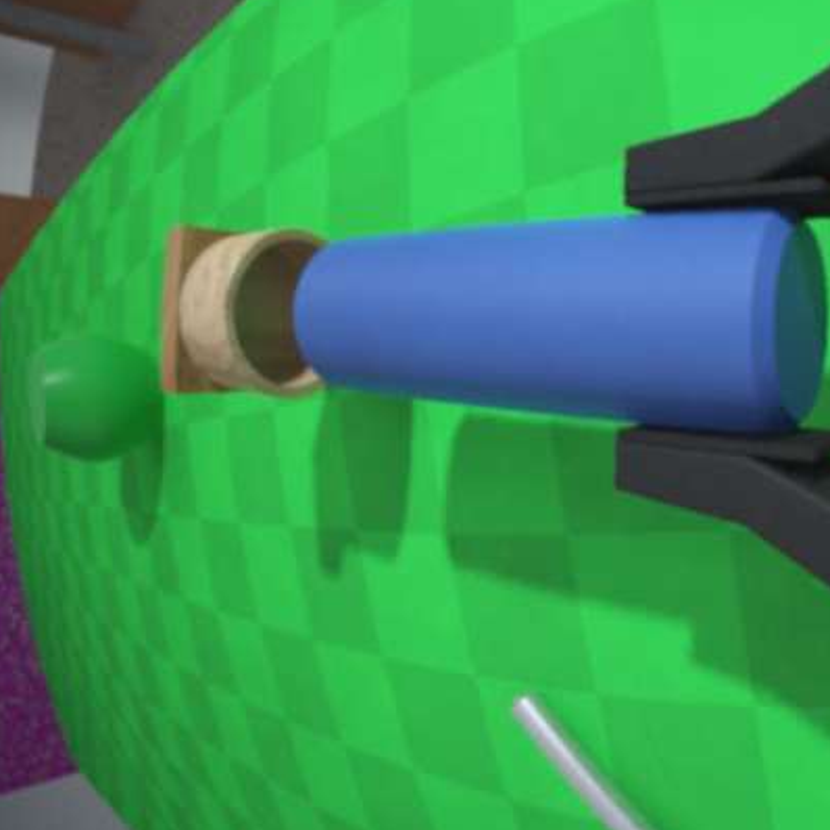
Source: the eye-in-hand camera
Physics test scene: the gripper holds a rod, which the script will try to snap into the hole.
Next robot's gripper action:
It's lined up and straight, so push it straight in.

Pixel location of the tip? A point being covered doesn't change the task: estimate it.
(348, 314)

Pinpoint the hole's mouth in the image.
(295, 313)

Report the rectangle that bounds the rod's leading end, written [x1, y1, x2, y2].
[296, 249, 395, 378]

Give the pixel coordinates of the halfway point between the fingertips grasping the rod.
(655, 319)

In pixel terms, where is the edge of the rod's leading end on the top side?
(350, 249)

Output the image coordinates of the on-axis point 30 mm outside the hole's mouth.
(377, 314)

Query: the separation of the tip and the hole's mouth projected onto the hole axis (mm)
21

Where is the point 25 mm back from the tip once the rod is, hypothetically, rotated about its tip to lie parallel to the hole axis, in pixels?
(432, 315)
